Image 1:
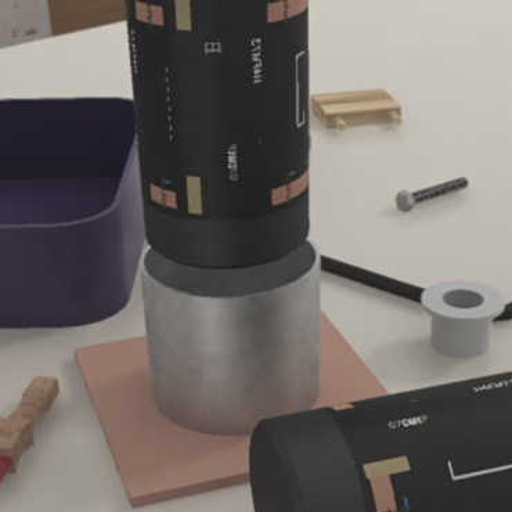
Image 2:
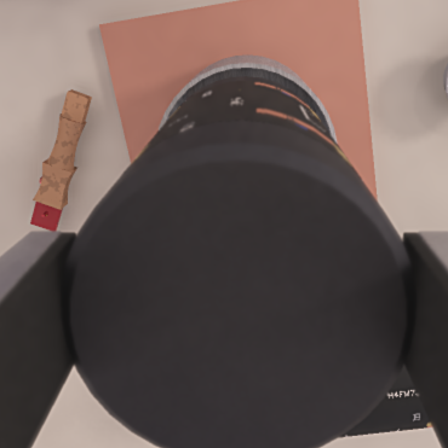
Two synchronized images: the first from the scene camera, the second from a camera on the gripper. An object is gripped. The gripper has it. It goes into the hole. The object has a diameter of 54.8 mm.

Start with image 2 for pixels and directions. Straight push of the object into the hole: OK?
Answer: Yes. It's lined up and straight, so guide it straight in.
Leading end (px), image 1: (227, 235)
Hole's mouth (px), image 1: (230, 256)
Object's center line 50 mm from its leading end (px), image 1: (221, 89)
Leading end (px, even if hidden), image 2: (245, 163)
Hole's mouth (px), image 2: (246, 157)
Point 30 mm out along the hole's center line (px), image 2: (245, 178)
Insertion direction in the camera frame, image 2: [0.00, -0.35, 0.94]
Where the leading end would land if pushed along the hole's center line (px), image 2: (245, 158)
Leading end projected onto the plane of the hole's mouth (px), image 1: (228, 256)
